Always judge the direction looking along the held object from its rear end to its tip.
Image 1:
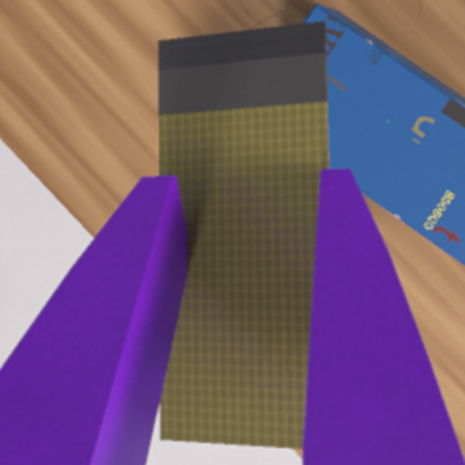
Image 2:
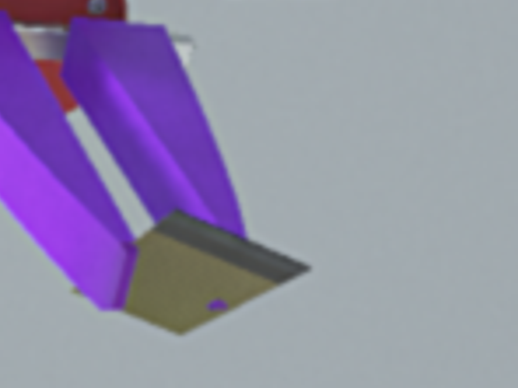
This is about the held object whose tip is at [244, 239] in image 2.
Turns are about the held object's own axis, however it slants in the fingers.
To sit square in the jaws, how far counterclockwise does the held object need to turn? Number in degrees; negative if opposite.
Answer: -22
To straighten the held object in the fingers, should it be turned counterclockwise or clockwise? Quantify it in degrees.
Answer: clockwise, 22°
